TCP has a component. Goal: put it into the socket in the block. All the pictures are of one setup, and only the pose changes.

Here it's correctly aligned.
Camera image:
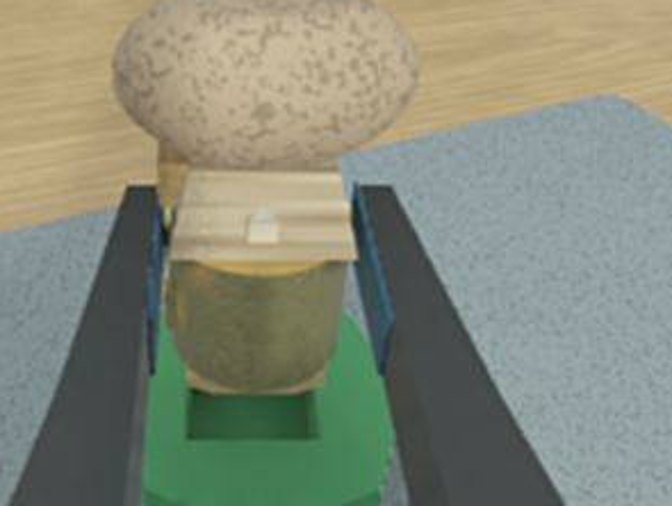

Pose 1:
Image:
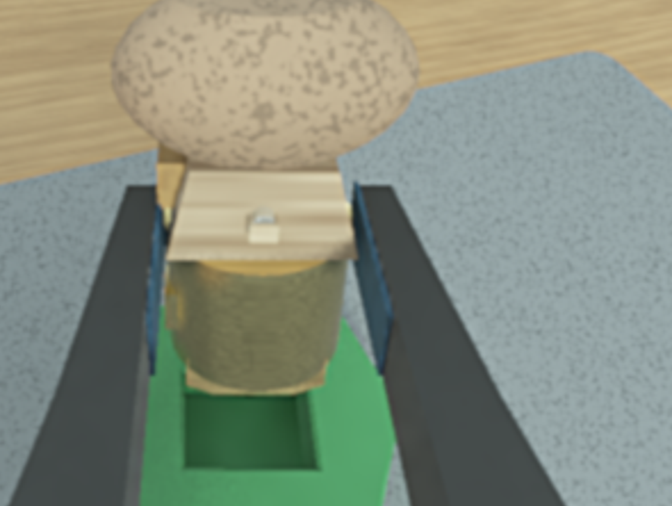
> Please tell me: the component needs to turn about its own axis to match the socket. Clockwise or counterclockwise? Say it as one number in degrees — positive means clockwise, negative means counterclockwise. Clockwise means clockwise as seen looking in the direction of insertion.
-2.7
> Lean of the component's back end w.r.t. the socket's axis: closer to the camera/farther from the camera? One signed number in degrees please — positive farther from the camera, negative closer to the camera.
9.5
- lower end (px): (252, 369)
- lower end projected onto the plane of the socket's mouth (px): (247, 386)
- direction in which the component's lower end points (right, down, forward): [0.00, 0.84, 0.54]

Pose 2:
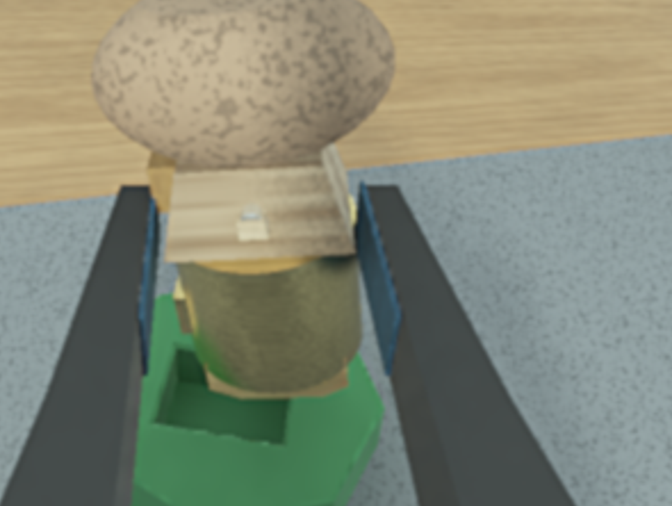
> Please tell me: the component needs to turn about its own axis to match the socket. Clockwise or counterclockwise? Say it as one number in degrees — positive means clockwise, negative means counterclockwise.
5.6
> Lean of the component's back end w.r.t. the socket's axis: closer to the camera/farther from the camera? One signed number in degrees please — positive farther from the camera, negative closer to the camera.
1.4
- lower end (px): (282, 373)
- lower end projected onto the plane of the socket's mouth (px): (280, 401)
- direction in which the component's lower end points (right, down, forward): [0.14, 0.85, 0.50]
